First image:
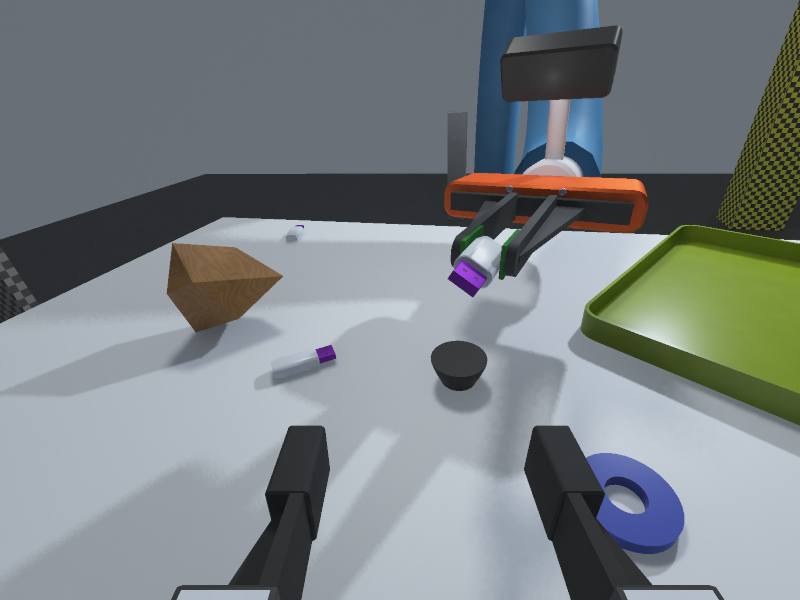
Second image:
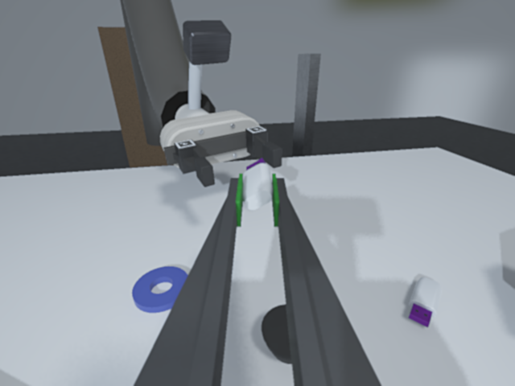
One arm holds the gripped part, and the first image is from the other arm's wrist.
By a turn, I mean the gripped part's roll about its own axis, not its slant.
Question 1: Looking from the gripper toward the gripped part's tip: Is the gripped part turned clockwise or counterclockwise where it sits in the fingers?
Counterclockwise

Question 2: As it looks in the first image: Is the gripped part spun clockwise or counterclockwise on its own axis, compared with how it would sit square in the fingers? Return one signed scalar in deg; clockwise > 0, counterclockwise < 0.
30

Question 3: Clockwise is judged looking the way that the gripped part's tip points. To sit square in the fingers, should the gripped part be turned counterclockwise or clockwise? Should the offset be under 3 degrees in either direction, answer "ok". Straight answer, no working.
Clockwise

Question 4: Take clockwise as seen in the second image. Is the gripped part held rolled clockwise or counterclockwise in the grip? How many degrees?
30 degrees counterclockwise
